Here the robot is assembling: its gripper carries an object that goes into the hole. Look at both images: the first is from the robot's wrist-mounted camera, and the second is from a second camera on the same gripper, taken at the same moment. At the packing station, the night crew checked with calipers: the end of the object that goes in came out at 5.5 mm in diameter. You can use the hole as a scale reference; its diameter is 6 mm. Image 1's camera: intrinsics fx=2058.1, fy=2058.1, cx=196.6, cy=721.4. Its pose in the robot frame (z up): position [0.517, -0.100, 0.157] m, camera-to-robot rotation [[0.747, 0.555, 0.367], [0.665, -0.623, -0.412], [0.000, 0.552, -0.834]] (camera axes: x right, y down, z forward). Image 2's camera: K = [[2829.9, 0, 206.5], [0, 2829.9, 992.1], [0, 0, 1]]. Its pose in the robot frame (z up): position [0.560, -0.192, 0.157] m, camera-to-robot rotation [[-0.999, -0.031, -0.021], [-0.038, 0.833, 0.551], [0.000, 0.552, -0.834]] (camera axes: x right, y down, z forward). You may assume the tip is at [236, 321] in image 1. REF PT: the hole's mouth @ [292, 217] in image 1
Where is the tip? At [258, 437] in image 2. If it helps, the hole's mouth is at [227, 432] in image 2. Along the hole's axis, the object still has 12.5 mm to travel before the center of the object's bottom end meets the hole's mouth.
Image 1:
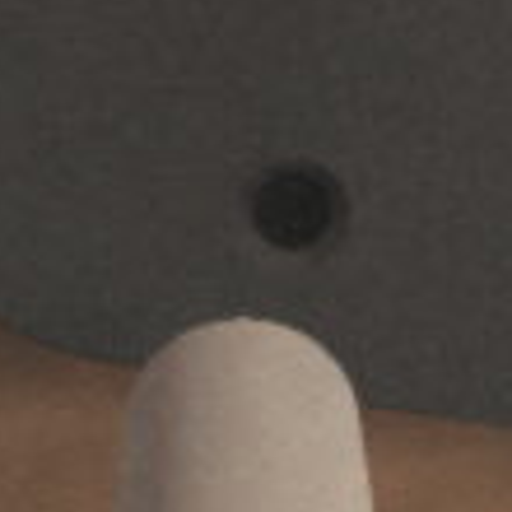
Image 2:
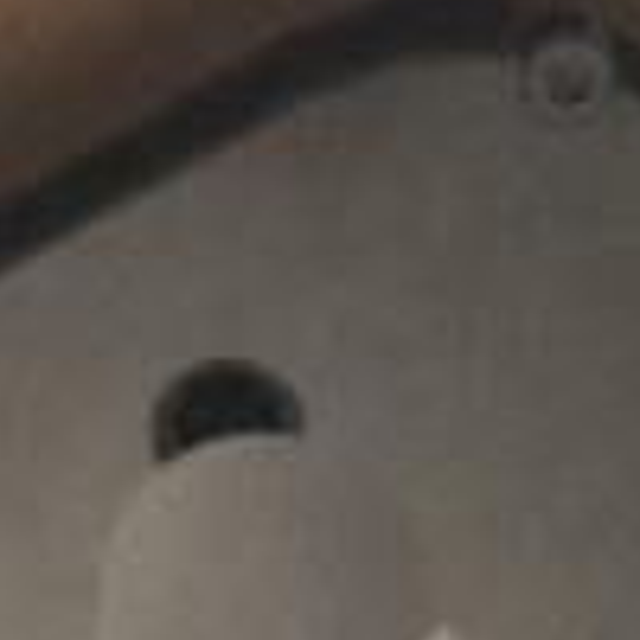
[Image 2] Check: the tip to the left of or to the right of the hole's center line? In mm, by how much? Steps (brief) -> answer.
Tip at [258, 437], hole at [227, 432]
Gap along the axis ≈ 12.5 mm
Pushed straight in, it lands at [254, 346]
Its miss has a component of 29.3 px to the right
Scale that way ≈ 18.77 px/mm
Offset = 29.3 / 18.77 = 1.6 mm
Final answer: Right, 1.6 mm
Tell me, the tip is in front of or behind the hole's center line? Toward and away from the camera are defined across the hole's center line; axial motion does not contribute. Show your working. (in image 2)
Image 2: tip at [258, 437], hole at [227, 432]
Image 1: tip at [236, 321], hole at [292, 217]
Let g be the gap along the axis, d the offset away from image 2's camera, and s the offset to the right in image 2
s ≈ 1.6 mm
In image 2 it looks 0.3 mm out along the axis: 0.38 g + 0.93 d - 0.01 s = 0.3
In image 1 it looks 6.4 mm out along the axis: 0.34 g - 0.66 d - 0.67 s = 6.4
Solving: g = 12.6 mm, d = -4.8 mm
Final answer: In front
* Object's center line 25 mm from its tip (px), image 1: [243, 491]
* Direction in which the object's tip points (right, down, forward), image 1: [0.00, -0.55, 0.83]
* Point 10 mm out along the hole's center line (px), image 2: [229, 508]
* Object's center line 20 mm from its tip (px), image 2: [265, 617]
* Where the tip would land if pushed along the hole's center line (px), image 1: [233, 254]
